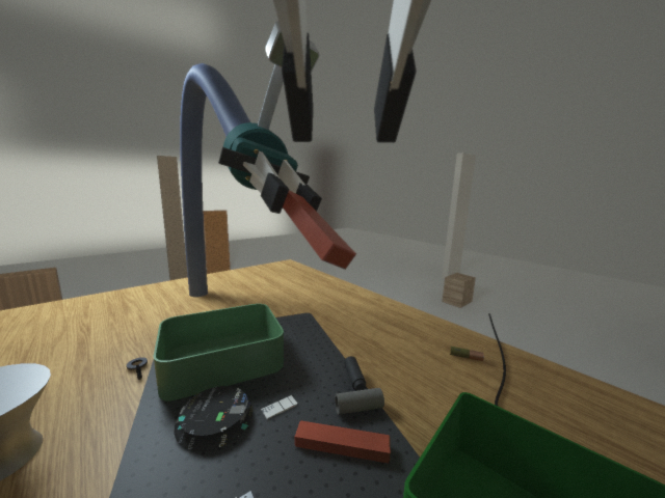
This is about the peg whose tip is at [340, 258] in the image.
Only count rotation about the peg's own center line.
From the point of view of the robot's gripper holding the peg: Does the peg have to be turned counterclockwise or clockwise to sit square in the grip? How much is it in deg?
clockwise, 12.1°

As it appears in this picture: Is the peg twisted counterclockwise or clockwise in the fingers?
clockwise
